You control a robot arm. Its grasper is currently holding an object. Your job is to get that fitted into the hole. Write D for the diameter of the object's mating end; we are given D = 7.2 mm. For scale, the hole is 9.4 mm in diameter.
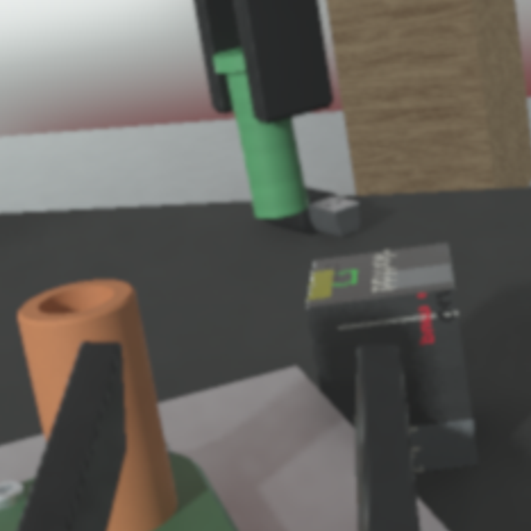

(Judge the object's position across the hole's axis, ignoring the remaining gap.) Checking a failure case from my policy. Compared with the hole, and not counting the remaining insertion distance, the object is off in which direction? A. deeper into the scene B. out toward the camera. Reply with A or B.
A

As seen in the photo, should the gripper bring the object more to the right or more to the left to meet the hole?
It should bring it more to the left.
